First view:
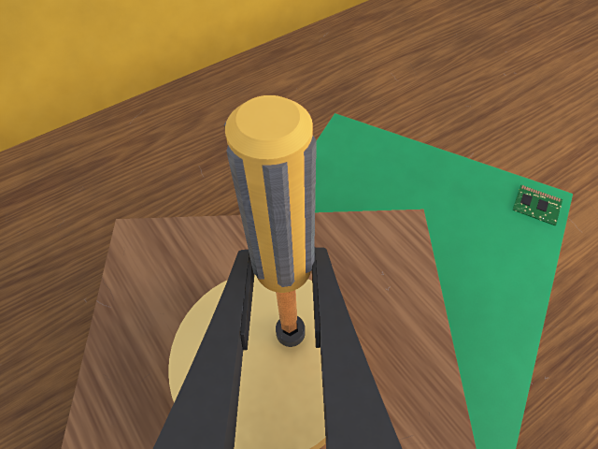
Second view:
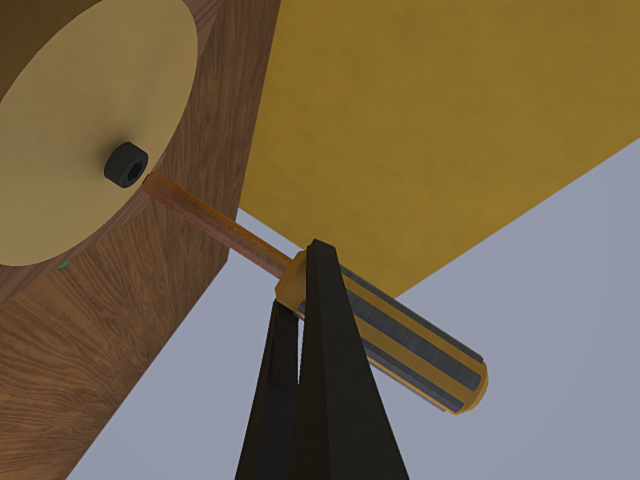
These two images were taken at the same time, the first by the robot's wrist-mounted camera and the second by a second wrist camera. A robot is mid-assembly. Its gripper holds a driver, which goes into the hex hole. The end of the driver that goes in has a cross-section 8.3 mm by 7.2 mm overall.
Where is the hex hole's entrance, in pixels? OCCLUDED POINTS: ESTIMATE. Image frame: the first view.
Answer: (290, 327)
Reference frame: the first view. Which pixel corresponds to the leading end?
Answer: (289, 325)
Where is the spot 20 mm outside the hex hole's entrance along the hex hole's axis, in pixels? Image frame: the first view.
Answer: (288, 312)
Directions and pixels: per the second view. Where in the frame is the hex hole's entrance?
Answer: (135, 170)
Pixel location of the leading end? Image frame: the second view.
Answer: (148, 179)
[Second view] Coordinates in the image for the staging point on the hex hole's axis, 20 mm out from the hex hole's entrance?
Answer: (184, 202)
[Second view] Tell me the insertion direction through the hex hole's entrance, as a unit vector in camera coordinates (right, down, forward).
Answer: [-0.84, -0.55, -0.02]
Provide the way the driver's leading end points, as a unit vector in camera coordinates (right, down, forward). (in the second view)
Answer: [-0.84, -0.55, -0.02]
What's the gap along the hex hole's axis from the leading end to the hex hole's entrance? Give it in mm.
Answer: 6 mm
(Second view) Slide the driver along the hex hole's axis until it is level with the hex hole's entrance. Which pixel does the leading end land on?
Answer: (134, 170)
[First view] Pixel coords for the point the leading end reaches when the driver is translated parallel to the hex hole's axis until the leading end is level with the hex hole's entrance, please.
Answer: (289, 329)
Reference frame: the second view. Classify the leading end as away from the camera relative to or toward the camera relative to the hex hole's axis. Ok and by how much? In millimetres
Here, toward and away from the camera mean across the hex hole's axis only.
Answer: 1 mm toward
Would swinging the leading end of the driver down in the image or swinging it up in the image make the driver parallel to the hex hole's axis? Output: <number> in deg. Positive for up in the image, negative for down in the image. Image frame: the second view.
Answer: 0
